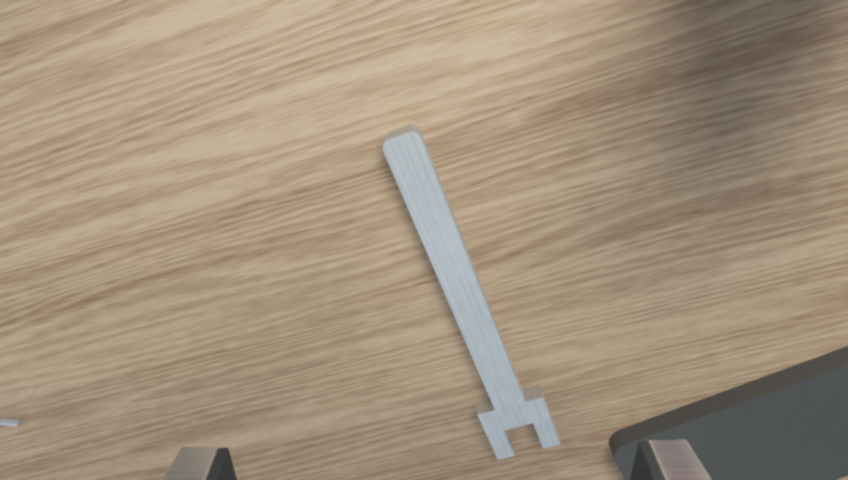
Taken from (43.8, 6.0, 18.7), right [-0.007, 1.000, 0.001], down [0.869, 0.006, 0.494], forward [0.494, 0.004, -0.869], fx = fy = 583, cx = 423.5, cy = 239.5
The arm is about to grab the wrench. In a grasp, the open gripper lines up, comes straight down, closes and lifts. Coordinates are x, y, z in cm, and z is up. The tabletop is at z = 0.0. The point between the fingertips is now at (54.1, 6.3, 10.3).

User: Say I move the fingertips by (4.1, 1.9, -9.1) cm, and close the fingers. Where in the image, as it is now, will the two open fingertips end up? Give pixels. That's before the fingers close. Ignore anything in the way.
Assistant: (366, 343) and (587, 339)

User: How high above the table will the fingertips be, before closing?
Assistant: 1.2 cm

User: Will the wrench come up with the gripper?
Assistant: No.

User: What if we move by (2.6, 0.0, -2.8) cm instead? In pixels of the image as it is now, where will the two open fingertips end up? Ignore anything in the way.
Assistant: (278, 444) and (584, 440)

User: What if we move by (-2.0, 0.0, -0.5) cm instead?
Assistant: (225, 382) and (643, 376)

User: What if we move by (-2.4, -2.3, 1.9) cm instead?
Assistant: (42, 466) and (556, 459)
